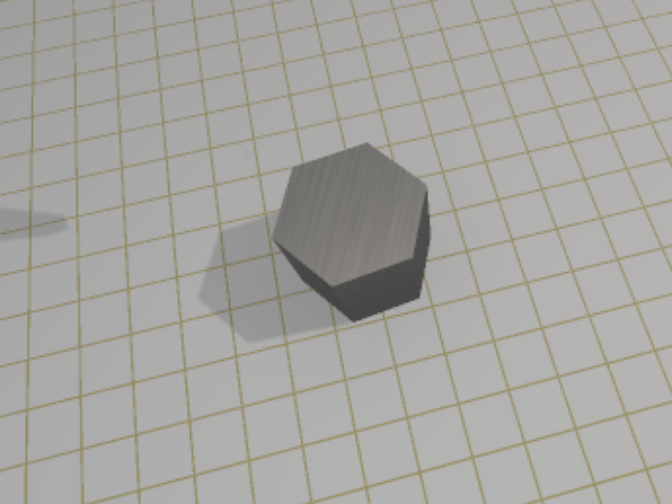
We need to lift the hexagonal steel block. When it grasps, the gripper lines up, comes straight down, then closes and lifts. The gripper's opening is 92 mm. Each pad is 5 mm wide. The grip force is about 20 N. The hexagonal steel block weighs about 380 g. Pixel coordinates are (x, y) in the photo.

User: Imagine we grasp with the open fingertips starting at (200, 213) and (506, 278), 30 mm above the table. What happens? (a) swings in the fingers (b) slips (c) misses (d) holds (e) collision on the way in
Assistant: d
